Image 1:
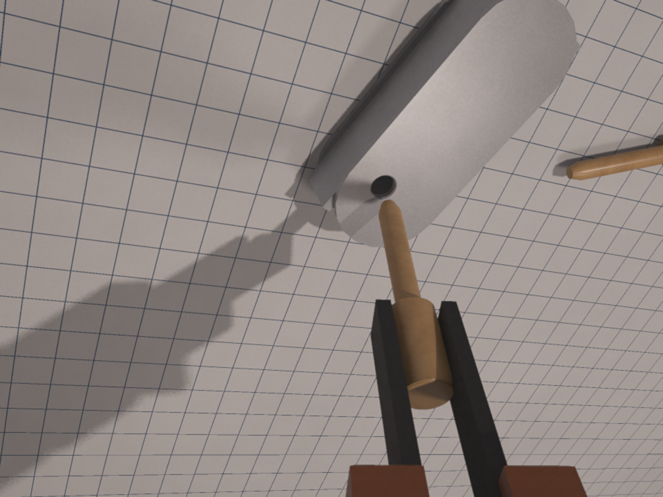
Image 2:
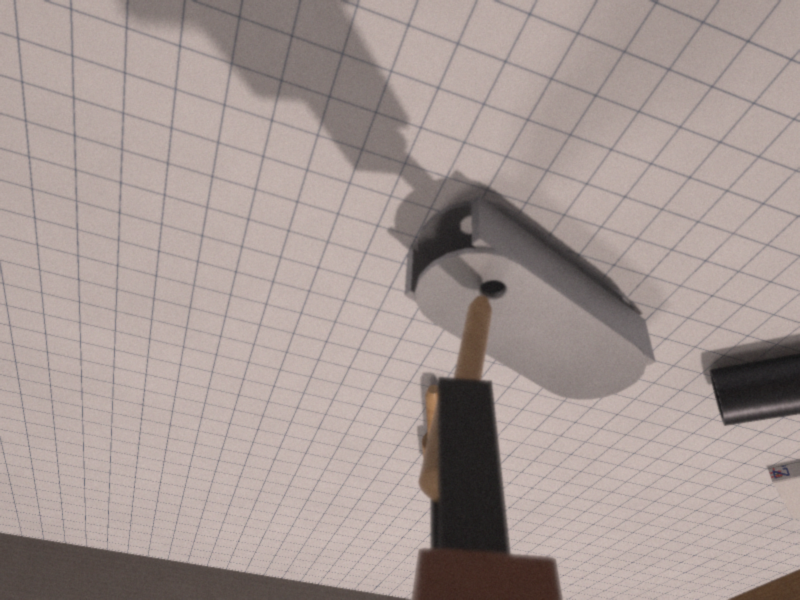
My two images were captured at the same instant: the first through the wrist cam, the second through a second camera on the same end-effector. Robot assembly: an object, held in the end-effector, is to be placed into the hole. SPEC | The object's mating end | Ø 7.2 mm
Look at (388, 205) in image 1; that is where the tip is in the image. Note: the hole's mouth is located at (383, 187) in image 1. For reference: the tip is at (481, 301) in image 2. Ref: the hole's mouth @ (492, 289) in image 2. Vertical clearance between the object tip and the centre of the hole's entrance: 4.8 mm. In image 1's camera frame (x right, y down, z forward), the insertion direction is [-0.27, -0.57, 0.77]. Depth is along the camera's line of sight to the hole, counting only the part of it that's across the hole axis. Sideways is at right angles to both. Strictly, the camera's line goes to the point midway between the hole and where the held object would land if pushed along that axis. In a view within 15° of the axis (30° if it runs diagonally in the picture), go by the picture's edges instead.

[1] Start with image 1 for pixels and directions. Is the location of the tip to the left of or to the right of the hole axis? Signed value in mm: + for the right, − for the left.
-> -1.8
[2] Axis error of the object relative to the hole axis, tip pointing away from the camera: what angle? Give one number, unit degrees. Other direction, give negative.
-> -2
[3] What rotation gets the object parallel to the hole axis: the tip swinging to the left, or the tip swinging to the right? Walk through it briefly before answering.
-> Tip at (388, 205)
50 mm back along its center line: (414, 332)
If it were straight, that would be at (454, 307)
The difference has a component of 47.1 px to the left
At about 3.91 px/mm, that's 47.1 / 3.91 = 12.0 mm
Its back end leans asin(12.0 / 50) = 14° that way, so its tip points to the right
Answer: left
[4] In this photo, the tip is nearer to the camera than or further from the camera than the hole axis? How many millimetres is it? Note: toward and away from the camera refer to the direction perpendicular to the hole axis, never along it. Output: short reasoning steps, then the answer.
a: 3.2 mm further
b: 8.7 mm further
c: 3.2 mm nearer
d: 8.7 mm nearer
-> Image 1: tip at (388, 205), hole at (383, 187)
Image 2: tip at (481, 301), hole at (492, 289)
Let g be the gap along the axis, d the offset away from image 1's camera, and s the offset to the right in image 1
s ≈ -1.8 mm
In image 1 it looks 5.4 mm out along the axis: 0.6 g + 0.8 d + 0.01 s = 5.4
In image 2 it looks -3.6 mm across the axis (right is positive): -0.92 d + 0.39 s = -3.6
Solving: g = 4.8 mm, d = 3.2 mm
Answer: a
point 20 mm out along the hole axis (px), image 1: (406, 221)
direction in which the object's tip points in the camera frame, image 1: [-0.08, -0.71, 0.70]
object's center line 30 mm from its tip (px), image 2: (469, 368)
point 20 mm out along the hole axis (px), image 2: (495, 341)
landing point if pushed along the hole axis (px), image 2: (481, 289)
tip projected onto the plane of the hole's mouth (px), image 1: (382, 197)
